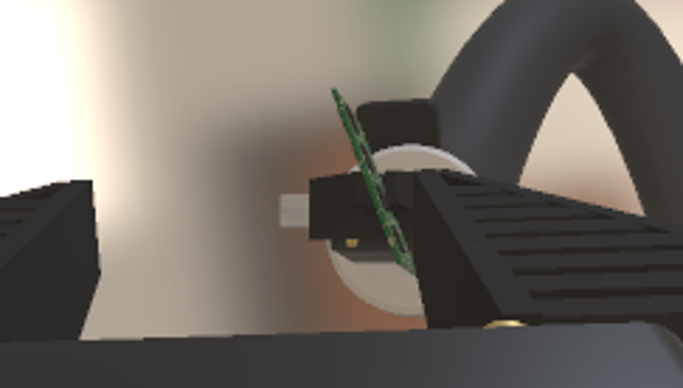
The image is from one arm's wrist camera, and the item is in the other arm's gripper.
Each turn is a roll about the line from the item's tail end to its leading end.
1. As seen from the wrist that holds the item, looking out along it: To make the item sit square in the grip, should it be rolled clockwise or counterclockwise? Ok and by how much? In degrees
counterclockwise, 20.8 degrees

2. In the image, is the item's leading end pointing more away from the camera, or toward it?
toward
